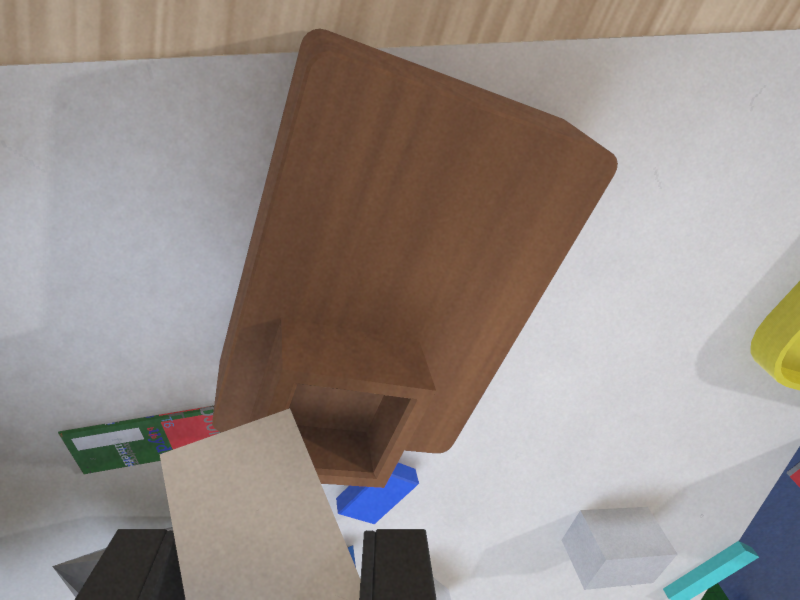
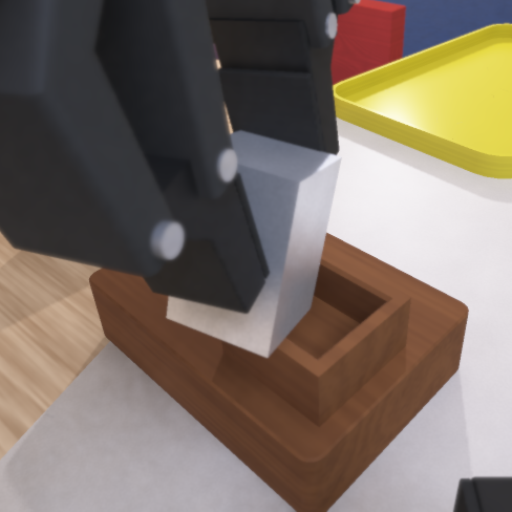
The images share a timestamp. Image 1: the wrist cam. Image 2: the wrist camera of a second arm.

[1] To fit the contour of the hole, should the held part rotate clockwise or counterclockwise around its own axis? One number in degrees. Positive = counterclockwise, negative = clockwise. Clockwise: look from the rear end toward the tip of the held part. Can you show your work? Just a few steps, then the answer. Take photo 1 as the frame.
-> Across its tip, its midline runs from (175, 489) to (295, 443)
Matched to the hole, that would run from (174, 476) to (293, 456)
So it's rolled about 21° counterclockwise
Answer: -21

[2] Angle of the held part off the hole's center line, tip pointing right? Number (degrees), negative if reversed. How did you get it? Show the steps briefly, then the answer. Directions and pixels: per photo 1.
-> Tip at (237, 465)
20 mm back along its center line: (266, 562)
If it were straight, that would be at (231, 567)
The difference has a component of 35.0 px right
At about 6.32 px/mm, that's 35.0 / 6.32 = 5.5 mm
Its rear end leans asin(5.5 / 20) = 16° that way, so its tip points left
Answer: -16

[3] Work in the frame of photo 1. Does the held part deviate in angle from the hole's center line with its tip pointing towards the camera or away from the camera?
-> towards

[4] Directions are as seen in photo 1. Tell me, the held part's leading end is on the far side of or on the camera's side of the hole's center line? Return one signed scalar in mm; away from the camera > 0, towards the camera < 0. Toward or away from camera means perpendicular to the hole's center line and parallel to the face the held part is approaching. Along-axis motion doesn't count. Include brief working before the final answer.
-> Photo 1: tip at (237, 465), hole at (339, 435)
Photo 2: tip at (242, 312), hole at (314, 301)
Let g be the gap along the axis, d the offset away from photo 1's camera, and s the offset to the right in photo 1
s ≈ -20.8 mm
In photo 1 it looks 2.5 mm out along the axis: 0.76 g + 0.64 d + 0.07 s = 2.5
In photo 2 it looks -2.2 mm out along the axis: 0.74 g - 0.31 d + 0.59 s = -2.2
Solving: g = 10.8 mm, d = -6.7 mm
Answer: -6.7
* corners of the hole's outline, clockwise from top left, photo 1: (297, 387), (412, 401), (374, 476), (268, 468)
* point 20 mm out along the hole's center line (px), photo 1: (349, 516)
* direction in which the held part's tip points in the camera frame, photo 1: [-0.45, -0.59, 0.67]
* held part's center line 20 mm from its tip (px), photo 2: (256, 228)
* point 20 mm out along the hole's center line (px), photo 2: (313, 235)
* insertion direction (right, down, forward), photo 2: [0.01, 0.83, 0.55]
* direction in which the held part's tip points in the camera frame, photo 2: [-0.18, 0.92, 0.35]
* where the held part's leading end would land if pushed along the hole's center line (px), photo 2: (246, 348)
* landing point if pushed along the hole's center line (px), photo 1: (240, 423)
